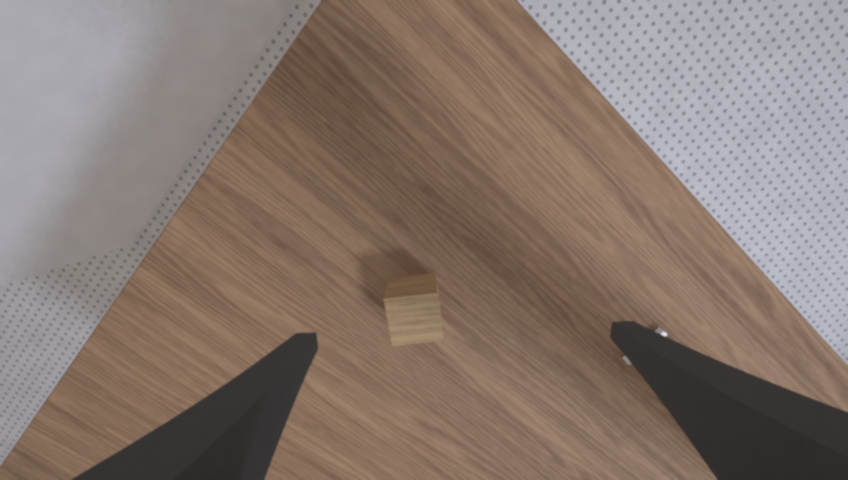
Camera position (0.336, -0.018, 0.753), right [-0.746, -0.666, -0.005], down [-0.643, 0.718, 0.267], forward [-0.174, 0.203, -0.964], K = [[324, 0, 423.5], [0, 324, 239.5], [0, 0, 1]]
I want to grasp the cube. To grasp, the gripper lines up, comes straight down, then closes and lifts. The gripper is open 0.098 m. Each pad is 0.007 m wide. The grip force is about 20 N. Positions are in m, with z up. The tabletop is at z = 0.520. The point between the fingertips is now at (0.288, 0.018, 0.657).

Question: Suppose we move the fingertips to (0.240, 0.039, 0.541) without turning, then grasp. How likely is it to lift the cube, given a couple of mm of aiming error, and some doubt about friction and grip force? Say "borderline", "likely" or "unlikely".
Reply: unlikely

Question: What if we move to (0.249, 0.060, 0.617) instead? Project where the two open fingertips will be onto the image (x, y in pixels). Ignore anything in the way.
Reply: (354, 394) and (550, 388)

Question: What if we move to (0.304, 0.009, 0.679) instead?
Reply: (260, 327) and (644, 313)

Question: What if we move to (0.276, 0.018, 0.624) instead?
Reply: (361, 312) and (585, 303)
